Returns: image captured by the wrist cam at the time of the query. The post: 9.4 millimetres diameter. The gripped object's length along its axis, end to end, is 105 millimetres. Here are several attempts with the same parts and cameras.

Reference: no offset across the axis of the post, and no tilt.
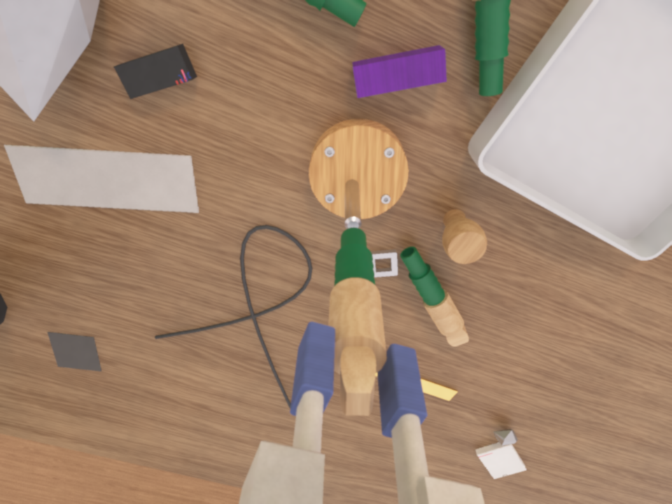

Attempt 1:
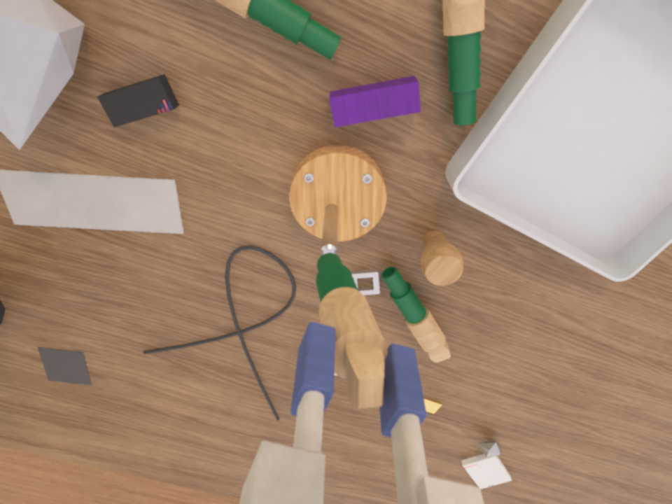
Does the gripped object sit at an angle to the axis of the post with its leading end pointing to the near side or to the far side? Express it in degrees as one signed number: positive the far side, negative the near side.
11

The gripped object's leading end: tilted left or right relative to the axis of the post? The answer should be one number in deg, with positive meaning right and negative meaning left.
-9

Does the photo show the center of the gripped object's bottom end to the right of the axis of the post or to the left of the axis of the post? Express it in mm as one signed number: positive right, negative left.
0

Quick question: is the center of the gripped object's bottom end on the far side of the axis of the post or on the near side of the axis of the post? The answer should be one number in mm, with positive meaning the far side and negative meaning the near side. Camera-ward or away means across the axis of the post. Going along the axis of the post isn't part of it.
-2

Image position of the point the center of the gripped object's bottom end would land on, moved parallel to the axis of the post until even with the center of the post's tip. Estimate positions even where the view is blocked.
[329, 250]

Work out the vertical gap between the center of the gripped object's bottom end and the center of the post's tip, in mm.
13 mm

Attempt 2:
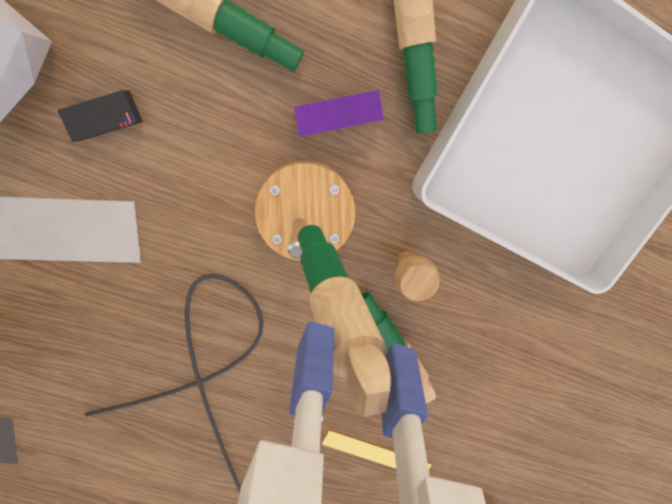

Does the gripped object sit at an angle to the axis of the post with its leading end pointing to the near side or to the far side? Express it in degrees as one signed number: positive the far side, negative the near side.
-15

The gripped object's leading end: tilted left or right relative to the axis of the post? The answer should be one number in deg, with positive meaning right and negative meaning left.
-13

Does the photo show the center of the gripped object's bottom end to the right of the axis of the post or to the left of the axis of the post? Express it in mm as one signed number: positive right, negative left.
7

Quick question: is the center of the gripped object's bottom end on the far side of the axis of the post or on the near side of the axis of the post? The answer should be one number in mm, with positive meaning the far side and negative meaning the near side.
-10

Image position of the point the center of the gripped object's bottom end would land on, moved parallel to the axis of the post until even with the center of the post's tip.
[310, 233]

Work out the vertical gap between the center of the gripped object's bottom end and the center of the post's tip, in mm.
3 mm

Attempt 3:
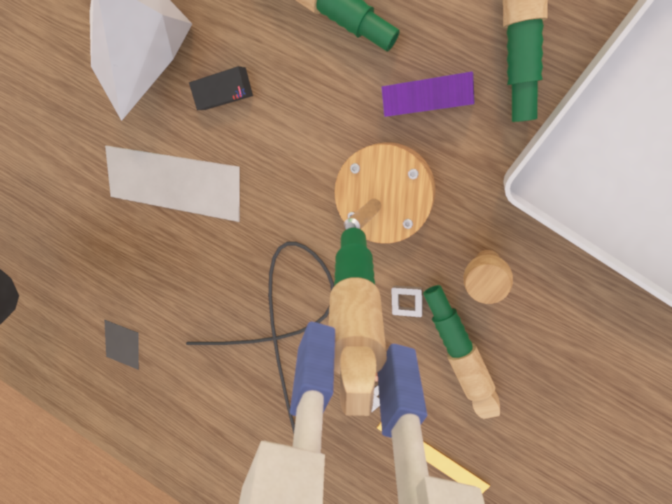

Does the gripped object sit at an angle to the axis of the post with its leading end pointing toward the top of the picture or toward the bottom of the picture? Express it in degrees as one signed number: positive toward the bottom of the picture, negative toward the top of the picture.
-13

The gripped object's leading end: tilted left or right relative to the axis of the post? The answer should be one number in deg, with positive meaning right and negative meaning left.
-17

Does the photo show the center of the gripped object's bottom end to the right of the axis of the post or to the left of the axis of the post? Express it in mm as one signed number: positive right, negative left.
4

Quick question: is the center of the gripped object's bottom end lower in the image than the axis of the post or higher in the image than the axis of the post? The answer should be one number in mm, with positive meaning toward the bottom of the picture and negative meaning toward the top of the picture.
4

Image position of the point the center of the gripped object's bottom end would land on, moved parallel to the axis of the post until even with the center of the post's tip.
[357, 234]

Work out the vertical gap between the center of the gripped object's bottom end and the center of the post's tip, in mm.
8 mm

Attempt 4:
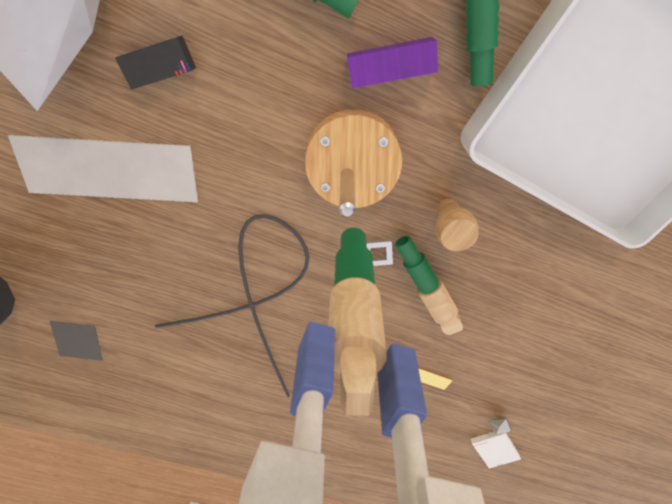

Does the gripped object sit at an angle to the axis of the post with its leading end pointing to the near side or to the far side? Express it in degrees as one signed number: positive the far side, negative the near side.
0

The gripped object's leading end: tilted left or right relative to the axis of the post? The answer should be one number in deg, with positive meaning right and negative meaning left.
0

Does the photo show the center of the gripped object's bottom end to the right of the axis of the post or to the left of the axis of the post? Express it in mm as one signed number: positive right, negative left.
3

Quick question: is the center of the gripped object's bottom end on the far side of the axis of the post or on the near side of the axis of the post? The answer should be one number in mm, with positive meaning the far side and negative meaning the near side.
3

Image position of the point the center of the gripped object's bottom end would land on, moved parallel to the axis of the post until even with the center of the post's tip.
[352, 216]

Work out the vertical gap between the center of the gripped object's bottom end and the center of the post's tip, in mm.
25 mm

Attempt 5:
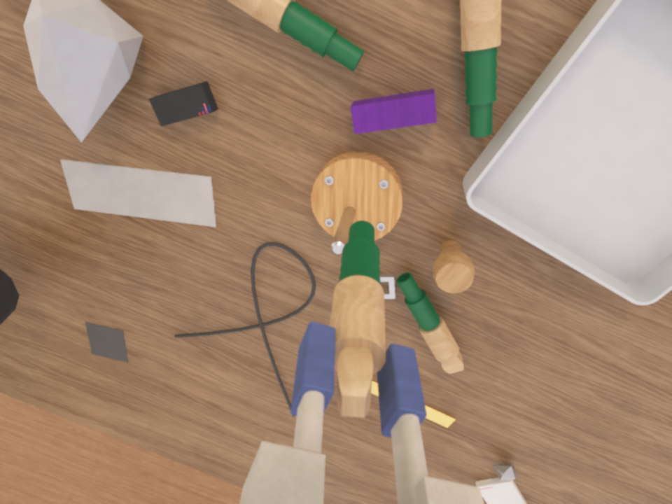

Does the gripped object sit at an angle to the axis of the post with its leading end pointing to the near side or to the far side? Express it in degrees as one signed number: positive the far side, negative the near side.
-4

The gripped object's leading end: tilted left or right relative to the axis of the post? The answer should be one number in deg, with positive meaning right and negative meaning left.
-6

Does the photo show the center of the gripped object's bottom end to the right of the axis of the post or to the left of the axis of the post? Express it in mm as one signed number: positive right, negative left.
10

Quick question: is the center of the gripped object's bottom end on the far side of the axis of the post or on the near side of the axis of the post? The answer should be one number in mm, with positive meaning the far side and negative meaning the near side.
-30

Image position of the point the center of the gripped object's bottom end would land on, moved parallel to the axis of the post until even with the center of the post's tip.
[366, 211]

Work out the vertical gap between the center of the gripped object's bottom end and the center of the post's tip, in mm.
25 mm

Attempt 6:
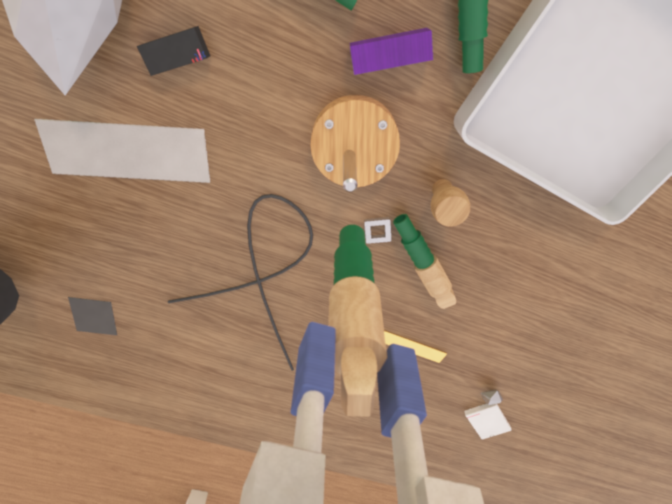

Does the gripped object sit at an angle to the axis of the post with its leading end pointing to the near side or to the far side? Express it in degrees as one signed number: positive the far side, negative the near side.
-1

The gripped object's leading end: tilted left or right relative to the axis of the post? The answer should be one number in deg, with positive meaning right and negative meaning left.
0

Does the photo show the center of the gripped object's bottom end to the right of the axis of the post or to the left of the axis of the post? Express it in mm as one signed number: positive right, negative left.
0

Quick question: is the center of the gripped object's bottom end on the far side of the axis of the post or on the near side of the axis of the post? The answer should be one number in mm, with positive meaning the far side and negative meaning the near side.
3

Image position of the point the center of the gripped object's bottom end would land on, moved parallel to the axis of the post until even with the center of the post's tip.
[350, 190]

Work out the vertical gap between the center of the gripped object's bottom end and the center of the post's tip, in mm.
55 mm

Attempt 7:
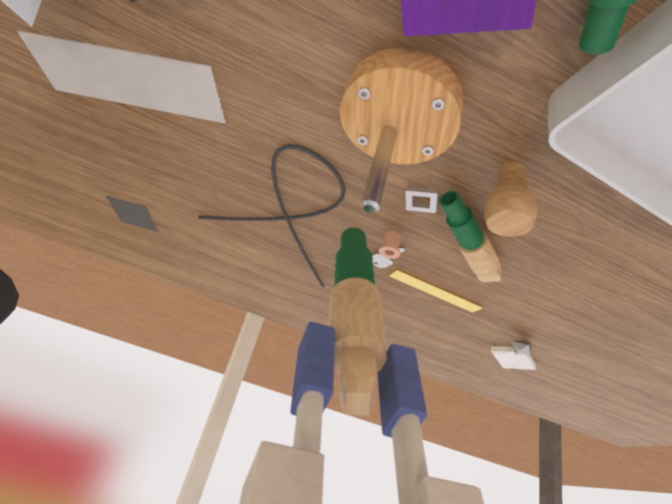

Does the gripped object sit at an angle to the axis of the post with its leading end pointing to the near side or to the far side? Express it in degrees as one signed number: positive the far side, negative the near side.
28

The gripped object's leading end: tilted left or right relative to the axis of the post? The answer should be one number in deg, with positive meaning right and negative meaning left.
-9

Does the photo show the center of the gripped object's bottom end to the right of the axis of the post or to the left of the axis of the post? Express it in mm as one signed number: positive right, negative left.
-4

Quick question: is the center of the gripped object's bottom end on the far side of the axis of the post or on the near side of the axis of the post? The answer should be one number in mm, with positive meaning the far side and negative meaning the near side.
21

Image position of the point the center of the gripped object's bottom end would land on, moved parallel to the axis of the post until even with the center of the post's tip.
[355, 229]

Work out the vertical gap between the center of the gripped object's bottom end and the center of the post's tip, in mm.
6 mm
